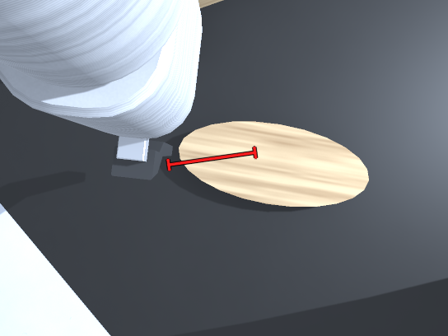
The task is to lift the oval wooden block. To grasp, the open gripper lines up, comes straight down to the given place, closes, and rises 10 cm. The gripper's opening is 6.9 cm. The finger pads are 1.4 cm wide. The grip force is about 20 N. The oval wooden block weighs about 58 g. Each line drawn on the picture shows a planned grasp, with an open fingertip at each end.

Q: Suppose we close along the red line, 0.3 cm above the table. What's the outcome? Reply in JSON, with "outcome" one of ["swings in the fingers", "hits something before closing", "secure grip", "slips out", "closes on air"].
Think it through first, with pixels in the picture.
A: Open fingertips: (168, 164) and (255, 152)
Way in: a finger hits the oval wooden block at (263, 141).
Answer: {"outcome": "hits something before closing"}
